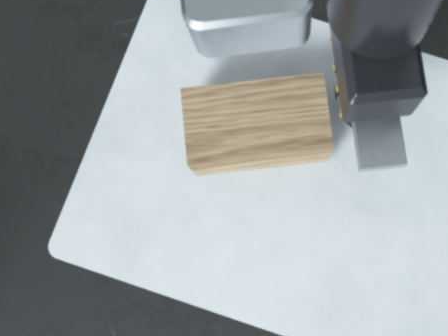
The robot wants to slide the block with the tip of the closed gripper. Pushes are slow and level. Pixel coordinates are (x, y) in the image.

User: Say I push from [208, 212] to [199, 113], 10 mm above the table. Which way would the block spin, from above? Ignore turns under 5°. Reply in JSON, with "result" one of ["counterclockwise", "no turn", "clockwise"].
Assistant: {"result": "clockwise"}
